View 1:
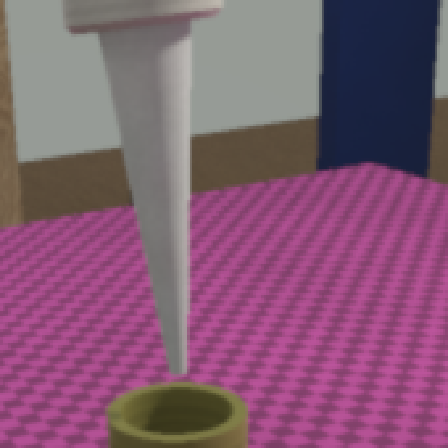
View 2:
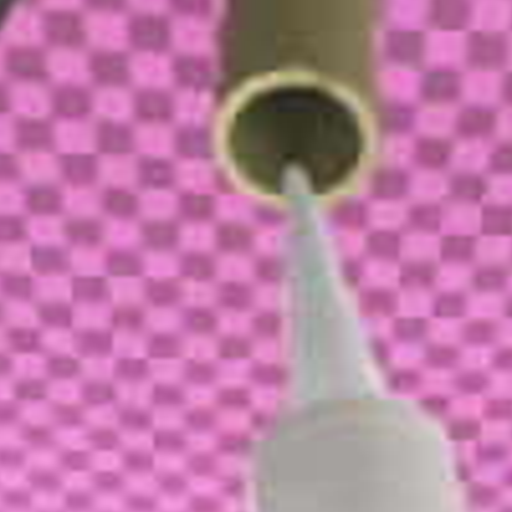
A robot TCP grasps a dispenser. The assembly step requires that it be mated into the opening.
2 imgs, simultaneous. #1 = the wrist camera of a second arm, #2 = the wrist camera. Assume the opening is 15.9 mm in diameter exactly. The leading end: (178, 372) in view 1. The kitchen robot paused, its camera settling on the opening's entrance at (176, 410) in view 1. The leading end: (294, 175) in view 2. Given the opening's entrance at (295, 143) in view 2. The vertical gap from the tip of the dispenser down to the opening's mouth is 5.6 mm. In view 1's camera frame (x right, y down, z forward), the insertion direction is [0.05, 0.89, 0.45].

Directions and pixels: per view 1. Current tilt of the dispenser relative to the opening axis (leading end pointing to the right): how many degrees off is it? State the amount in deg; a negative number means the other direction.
4
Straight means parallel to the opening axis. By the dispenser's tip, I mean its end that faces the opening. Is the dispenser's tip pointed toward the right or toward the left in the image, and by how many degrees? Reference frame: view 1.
Toward the right, 4°
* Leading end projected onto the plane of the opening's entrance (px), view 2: (295, 145)
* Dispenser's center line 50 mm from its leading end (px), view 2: (352, 494)
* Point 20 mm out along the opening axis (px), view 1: (173, 273)
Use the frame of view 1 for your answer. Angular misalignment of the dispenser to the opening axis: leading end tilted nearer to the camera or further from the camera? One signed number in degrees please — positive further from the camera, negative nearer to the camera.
-6
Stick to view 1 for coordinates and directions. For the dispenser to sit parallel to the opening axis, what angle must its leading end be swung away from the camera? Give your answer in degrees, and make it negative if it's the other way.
6
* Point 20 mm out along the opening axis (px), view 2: (293, 253)
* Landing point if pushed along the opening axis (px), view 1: (179, 409)
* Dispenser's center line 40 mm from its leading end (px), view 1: (148, 72)
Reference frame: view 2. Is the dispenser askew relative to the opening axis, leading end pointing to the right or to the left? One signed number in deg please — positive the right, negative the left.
-7
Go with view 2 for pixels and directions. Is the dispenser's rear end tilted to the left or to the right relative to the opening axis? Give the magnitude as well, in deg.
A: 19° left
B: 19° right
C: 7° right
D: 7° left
C
